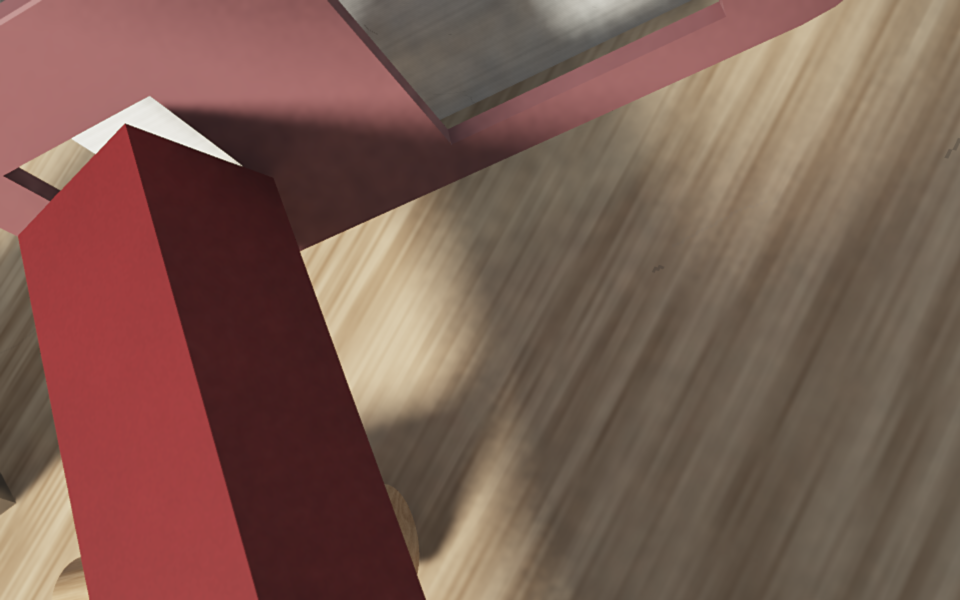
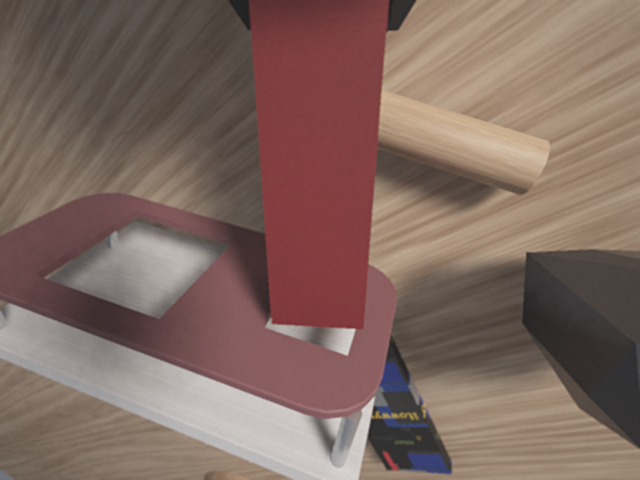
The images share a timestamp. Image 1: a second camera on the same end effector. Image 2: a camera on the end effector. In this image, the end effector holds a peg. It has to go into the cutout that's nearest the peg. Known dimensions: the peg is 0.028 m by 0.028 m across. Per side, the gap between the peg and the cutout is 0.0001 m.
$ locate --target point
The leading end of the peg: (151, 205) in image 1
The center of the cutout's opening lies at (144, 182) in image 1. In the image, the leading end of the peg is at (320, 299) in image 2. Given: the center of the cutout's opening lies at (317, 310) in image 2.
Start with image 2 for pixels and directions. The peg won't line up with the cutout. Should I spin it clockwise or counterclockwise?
Spin it 12.3° clockwise.
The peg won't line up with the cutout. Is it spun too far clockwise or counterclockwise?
It's spun 12.3° too far counterclockwise.
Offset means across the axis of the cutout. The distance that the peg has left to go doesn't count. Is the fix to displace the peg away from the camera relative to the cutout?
No
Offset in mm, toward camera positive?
-1.5 mm
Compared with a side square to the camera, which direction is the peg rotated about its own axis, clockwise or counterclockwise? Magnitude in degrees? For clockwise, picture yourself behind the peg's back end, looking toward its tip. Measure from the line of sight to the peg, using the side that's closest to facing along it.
4.2° clockwise
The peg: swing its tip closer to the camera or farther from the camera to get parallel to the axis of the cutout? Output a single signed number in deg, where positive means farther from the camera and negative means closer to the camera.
6.8
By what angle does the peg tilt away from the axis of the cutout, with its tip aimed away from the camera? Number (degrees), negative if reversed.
-6.8
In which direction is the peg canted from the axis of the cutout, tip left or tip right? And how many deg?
7.7° right
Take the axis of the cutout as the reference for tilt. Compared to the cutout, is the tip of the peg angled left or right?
Right.
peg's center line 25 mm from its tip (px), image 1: (188, 338)
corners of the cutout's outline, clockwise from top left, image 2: (293, 273), (365, 295), (347, 355), (261, 326)
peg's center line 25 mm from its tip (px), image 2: (321, 233)
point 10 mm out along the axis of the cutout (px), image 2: (321, 288)
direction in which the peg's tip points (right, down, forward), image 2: [-0.01, 0.89, 0.45]
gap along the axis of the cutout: 3.7 mm
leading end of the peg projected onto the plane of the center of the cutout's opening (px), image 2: (319, 307)
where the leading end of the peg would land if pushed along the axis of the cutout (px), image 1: (150, 187)
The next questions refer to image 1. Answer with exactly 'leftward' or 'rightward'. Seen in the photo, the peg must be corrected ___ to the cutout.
leftward
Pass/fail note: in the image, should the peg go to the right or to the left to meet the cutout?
To the left
